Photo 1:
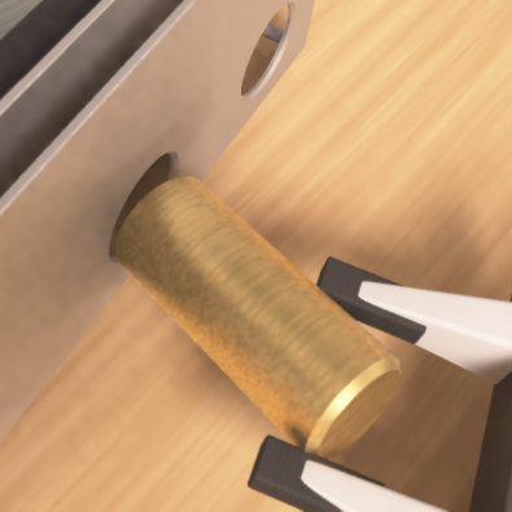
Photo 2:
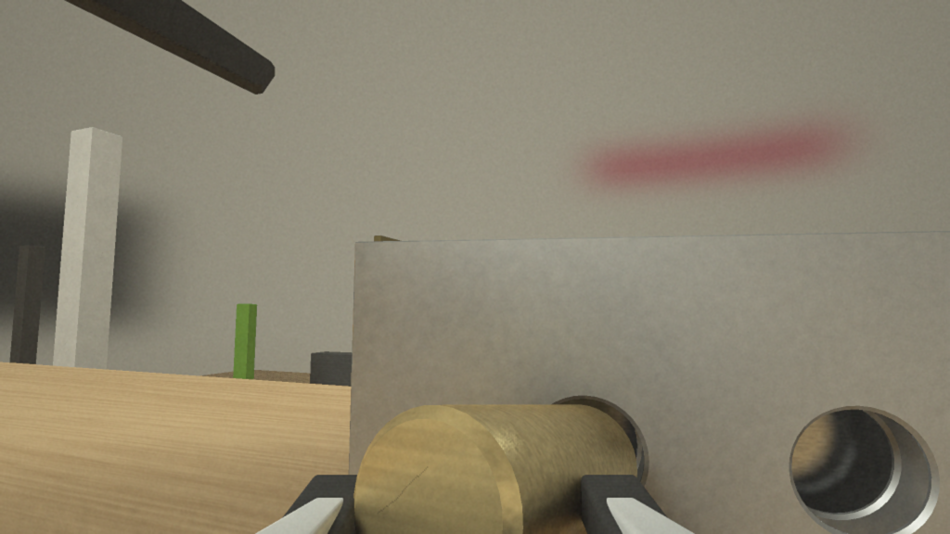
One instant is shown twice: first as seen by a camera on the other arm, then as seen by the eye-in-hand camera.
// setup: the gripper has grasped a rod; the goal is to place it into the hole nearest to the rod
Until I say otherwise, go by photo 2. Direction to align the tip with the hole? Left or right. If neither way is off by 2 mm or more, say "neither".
neither

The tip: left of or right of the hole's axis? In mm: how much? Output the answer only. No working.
Left, 1.2 mm

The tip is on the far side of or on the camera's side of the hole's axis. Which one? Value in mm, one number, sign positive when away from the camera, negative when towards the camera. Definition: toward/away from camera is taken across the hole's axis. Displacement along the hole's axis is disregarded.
0.1

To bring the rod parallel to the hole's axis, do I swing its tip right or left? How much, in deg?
Left, 18°

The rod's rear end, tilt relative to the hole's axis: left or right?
Left

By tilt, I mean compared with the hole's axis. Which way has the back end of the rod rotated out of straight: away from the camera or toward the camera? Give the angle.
Toward the camera, 10°

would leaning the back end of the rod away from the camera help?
yes
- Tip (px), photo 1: (157, 218)
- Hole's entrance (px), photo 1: (145, 207)
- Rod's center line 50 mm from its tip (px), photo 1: (289, 346)
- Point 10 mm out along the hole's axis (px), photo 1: (177, 225)
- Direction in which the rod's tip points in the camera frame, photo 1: [-0.64, -0.54, 0.54]
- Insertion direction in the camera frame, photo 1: [-0.85, -0.45, 0.26]
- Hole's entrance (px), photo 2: (585, 457)
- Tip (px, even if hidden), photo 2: (581, 462)
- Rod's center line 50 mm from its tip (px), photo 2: (494, 489)
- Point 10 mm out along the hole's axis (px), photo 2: (586, 468)
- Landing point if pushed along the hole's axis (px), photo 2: (581, 457)
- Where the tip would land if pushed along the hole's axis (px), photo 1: (142, 210)

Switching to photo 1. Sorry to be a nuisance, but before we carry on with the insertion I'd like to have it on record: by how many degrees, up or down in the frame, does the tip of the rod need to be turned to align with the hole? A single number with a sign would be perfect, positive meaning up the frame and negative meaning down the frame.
-12°

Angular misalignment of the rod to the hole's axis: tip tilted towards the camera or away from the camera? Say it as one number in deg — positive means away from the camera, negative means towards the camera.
17
